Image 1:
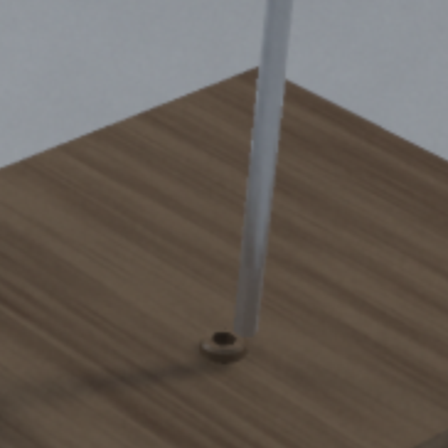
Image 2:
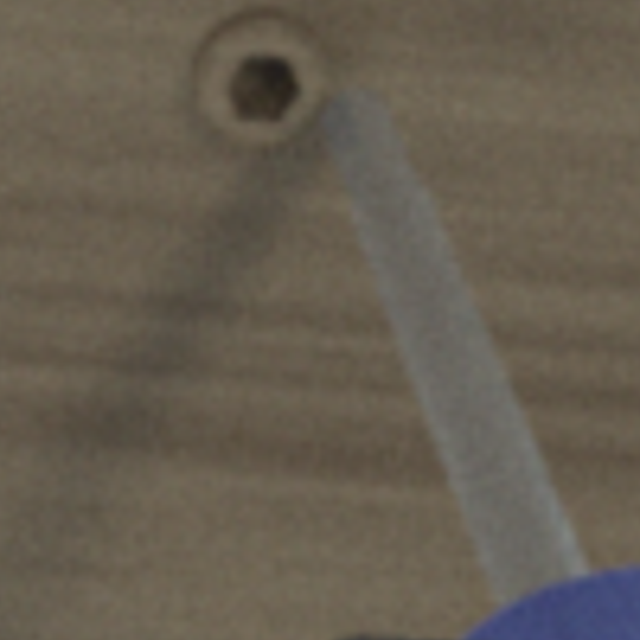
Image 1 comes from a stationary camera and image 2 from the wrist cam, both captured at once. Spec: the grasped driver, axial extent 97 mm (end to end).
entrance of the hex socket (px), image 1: (223, 338)
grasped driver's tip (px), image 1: (245, 331)
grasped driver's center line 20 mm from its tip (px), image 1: (260, 189)
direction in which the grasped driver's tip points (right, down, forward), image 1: [-0.03, 0.81, 0.58]
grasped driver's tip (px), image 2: (355, 119)
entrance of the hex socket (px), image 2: (263, 88)
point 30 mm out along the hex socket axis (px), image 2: (323, 377)
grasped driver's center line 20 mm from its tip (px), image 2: (431, 309)
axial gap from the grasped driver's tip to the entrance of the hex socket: 2.8 mm
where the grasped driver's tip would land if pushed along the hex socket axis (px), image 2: (349, 95)
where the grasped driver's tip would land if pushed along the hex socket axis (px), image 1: (244, 351)

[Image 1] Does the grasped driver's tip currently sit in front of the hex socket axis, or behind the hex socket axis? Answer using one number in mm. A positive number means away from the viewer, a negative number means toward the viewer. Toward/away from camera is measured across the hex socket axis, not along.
-2.5

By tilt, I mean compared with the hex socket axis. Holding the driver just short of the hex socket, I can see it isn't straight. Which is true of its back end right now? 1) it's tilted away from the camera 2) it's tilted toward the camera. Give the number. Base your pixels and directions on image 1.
2

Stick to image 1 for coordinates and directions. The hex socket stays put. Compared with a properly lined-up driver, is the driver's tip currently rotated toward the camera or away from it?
The tip is rotated 2° away from the camera.

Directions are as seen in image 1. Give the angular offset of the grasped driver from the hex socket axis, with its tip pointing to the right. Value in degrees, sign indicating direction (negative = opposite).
-2

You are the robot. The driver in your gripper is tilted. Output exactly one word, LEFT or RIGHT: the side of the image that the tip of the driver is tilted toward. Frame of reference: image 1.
LEFT

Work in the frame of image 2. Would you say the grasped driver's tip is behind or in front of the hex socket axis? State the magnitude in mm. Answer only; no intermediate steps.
behind, 1.3 mm

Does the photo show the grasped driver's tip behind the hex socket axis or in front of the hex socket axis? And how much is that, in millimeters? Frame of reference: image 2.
behind, 1.3 mm
